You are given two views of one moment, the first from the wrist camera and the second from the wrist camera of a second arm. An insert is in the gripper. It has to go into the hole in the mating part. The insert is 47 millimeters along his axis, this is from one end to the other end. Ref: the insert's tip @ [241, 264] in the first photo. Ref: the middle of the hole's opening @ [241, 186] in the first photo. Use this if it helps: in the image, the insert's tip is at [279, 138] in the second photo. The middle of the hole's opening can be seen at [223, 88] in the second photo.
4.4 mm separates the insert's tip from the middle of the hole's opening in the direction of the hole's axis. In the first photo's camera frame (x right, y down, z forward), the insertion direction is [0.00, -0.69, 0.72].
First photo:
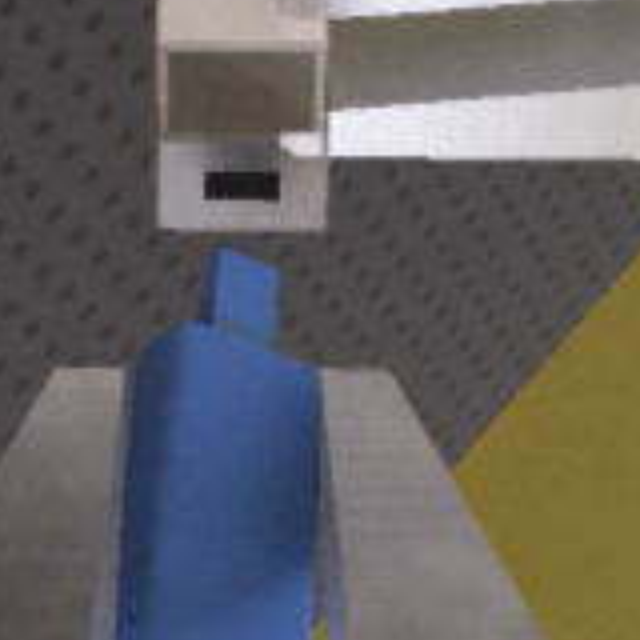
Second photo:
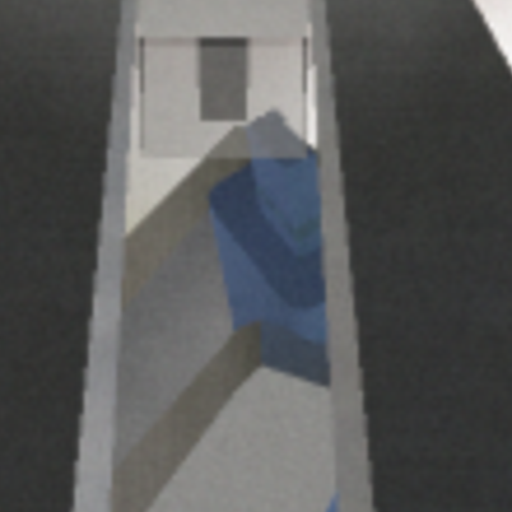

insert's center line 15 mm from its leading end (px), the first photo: [225, 445]
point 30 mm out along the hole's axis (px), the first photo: [242, 531]
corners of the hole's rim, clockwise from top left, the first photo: [203, 172], [280, 172], [279, 201], [203, 200]
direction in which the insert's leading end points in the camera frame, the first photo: [0.08, -0.77, 0.63]
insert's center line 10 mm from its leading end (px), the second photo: [296, 236]
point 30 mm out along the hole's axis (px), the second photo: [223, 400]
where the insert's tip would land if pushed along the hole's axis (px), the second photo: [280, 88]
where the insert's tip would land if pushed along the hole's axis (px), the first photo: [241, 219]
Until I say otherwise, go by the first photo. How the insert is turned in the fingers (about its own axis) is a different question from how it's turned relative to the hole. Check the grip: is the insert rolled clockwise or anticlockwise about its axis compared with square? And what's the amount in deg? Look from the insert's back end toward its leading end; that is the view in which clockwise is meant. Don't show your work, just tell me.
31 degrees clockwise
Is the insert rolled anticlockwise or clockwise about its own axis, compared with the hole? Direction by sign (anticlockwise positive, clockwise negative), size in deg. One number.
-31
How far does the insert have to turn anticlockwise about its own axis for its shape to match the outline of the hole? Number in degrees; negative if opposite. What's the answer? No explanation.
31
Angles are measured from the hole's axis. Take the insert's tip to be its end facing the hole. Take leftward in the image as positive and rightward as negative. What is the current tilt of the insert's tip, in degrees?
-4°
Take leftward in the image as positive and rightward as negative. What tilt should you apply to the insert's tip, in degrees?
4°
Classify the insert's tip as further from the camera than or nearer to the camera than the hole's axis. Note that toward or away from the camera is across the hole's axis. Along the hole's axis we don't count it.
further
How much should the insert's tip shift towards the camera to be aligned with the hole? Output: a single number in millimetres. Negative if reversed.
3.7
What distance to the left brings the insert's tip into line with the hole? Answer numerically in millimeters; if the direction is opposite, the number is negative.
0.0
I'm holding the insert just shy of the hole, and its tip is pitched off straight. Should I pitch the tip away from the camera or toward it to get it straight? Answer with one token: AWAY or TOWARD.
AWAY
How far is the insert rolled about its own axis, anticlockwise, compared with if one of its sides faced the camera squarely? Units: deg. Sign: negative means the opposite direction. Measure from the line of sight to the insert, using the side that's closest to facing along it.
-28
